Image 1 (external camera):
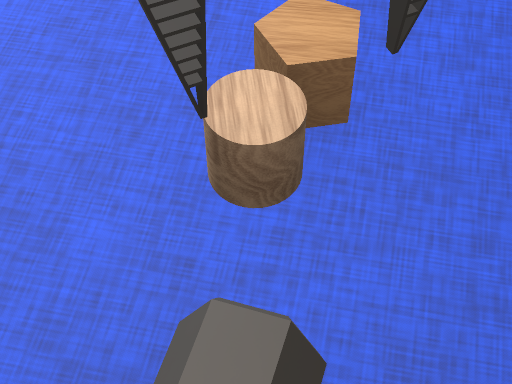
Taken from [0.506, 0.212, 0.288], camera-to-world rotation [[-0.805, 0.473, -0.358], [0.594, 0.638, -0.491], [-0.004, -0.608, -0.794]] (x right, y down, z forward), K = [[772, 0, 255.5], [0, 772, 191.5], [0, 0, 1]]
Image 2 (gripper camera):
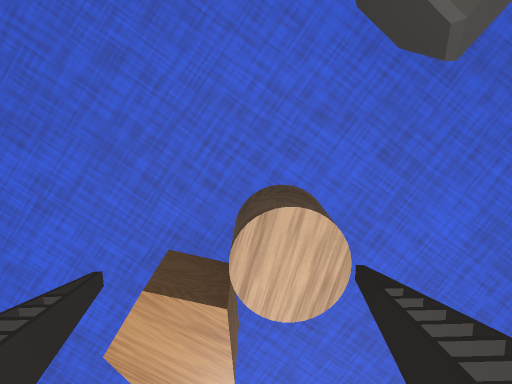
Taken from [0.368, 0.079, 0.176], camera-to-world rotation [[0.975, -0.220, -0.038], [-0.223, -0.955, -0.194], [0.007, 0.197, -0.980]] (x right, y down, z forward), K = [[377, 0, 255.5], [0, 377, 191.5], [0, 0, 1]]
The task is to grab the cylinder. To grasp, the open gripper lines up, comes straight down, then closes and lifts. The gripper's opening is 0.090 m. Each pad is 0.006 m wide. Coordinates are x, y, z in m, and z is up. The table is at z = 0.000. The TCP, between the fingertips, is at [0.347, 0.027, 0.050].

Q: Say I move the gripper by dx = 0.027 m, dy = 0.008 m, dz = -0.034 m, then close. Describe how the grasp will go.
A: It's held firmly, and lifts cleanly.
